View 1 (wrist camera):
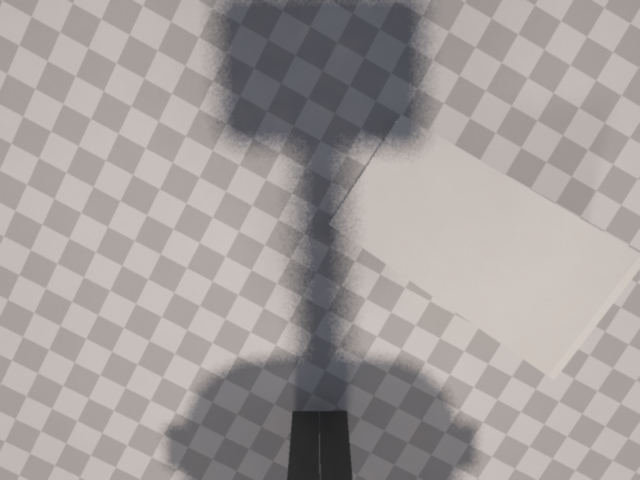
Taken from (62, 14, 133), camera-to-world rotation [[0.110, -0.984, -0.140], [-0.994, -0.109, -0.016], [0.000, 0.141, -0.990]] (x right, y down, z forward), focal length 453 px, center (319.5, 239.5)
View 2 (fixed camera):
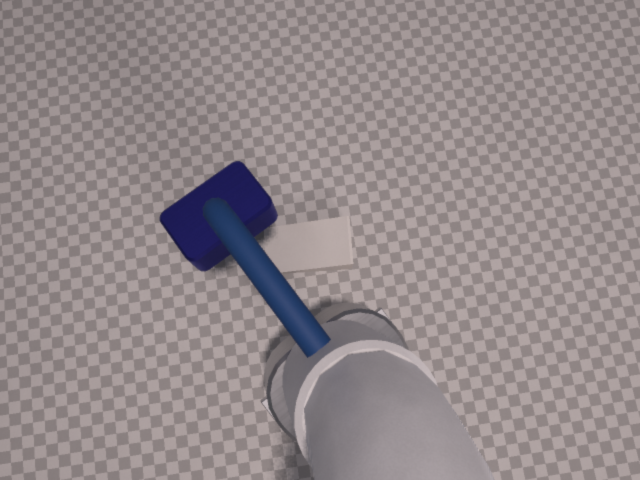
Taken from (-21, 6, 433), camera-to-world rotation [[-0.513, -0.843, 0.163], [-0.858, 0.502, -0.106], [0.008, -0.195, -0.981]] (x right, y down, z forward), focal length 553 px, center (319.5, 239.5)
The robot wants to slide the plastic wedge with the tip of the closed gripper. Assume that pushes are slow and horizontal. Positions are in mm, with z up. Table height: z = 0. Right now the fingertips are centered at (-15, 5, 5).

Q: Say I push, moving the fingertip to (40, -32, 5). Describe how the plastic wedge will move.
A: It slides along with almost no turn.
